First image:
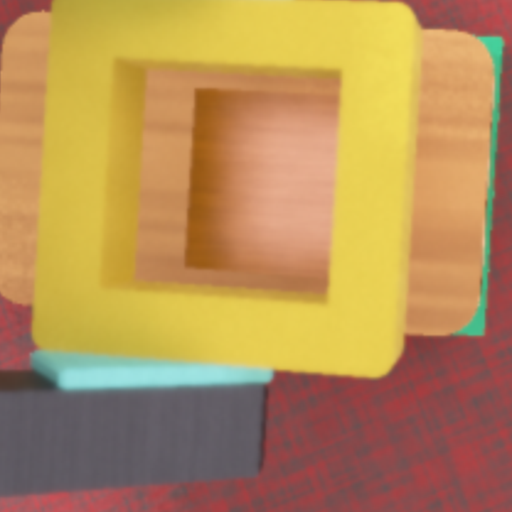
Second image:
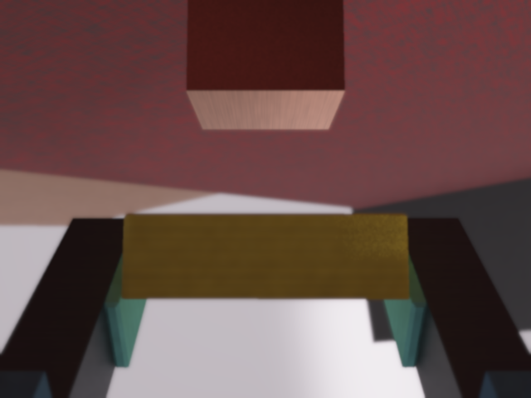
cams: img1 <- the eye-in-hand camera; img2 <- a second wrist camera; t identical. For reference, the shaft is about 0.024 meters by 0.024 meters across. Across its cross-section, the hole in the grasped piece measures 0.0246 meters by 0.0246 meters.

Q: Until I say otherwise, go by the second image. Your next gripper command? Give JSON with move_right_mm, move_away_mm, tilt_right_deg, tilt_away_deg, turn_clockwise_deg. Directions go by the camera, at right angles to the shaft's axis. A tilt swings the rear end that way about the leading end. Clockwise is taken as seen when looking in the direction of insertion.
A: {"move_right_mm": 0.0, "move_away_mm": 0.0, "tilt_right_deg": 0, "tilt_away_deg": 0, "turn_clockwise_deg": 0}
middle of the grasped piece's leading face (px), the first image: [244, 181]
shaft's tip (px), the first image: [278, 183]
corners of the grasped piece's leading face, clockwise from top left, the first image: [91, 5], [424, 20], [402, 362], [71, 336]
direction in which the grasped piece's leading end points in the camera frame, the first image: [0.11, 0.00, 0.99]
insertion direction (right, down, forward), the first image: [0.11, 0.00, 0.99]
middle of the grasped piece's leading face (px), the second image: [265, 225]
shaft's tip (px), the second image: [265, 112]
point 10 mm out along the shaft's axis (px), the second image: [265, 169]
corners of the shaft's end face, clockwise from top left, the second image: [186, 90], [345, 90], [328, 129], [202, 129]
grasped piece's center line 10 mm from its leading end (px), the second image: [265, 285]
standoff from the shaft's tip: 19.3 mm
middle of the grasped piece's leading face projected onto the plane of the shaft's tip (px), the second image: [265, 112]
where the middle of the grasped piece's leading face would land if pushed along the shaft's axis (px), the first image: [278, 183]
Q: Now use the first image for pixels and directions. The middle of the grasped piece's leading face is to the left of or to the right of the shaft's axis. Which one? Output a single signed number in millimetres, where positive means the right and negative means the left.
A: 0.0
